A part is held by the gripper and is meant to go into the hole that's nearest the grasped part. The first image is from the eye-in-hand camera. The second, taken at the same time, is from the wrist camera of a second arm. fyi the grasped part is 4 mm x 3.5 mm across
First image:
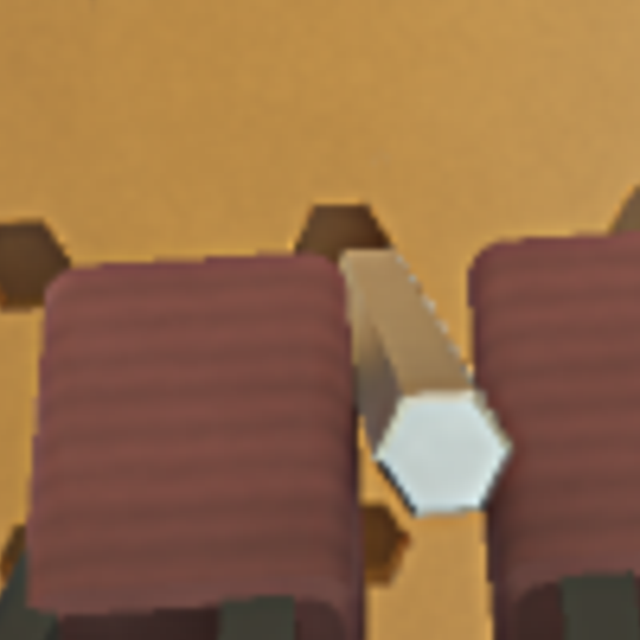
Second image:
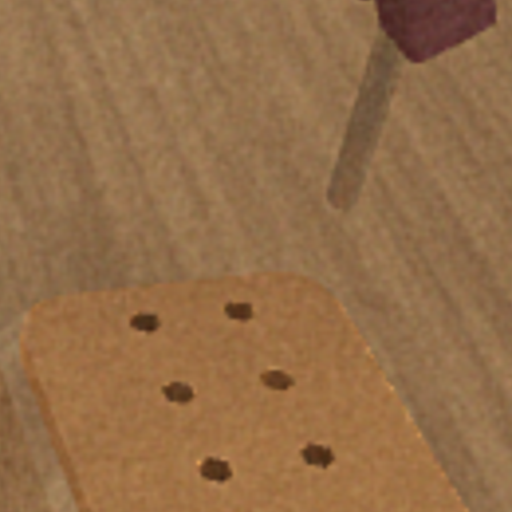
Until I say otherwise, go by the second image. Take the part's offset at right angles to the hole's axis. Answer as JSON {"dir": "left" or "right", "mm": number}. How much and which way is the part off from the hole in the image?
{"dir": "right", "mm": 1.8}
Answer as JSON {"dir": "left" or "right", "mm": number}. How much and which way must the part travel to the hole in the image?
{"dir": "left", "mm": 1.8}
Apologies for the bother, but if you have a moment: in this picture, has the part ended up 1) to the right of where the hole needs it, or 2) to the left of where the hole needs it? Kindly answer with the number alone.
1
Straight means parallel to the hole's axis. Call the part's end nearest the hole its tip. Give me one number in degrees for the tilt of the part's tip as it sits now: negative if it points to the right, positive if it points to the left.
+1.9°
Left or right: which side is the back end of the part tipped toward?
Right
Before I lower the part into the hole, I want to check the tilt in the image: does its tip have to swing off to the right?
Yes
